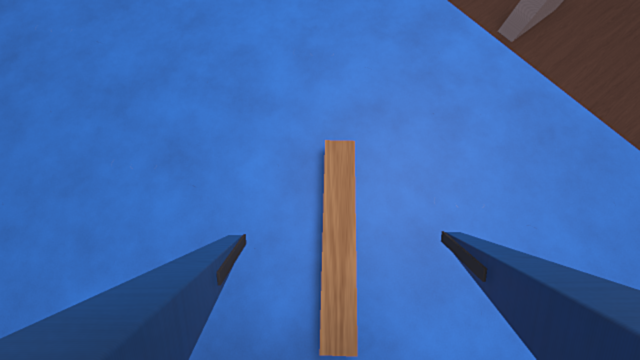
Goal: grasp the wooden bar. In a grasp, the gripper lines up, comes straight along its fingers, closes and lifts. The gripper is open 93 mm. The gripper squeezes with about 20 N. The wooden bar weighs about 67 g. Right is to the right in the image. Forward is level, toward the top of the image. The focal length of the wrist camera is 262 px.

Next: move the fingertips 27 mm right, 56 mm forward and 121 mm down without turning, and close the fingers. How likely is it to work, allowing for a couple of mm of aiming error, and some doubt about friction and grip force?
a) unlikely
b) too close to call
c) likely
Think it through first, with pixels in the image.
Open fingertips: (312, 193) and (407, 191)
Their height above the table: 13 mm
Way in: clear.
The fingers overlap it by 9 mm from their tips.
Width at the pads: 32 mm
Once gripped, the pads press on it about 10° from head-on.
Weight: about 67 g
Center of mass: (338, 235)
The pads can hold that.
Answer: c
